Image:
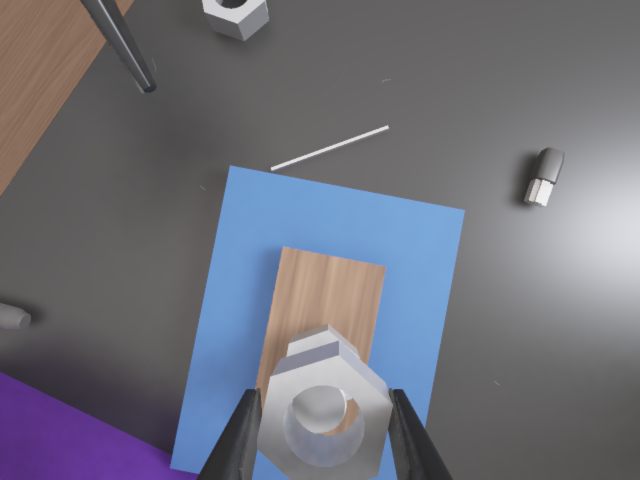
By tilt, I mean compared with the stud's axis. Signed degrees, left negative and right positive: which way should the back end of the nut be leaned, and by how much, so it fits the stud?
+2°
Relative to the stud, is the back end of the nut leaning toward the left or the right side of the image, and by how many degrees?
Toward the left side, 2 degrees
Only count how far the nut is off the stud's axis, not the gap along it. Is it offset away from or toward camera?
Toward
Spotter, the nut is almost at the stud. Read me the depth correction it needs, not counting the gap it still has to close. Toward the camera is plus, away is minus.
-9.6 mm
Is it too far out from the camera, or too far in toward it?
Too far in toward the camera, 9.6 mm.
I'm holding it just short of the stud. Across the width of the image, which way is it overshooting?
To the right.
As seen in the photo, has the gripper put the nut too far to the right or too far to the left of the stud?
It has put it too far to the right.
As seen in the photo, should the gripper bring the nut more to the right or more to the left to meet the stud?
It should bring it more to the left.
